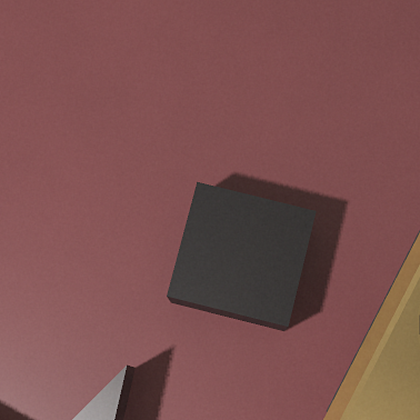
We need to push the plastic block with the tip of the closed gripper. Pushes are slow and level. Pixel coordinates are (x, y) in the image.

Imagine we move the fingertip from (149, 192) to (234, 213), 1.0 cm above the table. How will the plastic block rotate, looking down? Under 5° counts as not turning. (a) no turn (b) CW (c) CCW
b
